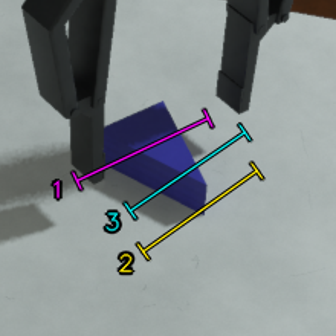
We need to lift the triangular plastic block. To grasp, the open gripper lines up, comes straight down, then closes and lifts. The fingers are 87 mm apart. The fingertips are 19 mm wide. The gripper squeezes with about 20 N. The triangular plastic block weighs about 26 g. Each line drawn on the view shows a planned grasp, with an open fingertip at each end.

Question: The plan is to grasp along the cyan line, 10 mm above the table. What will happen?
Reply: It's held firmly, and lifts cleanly.
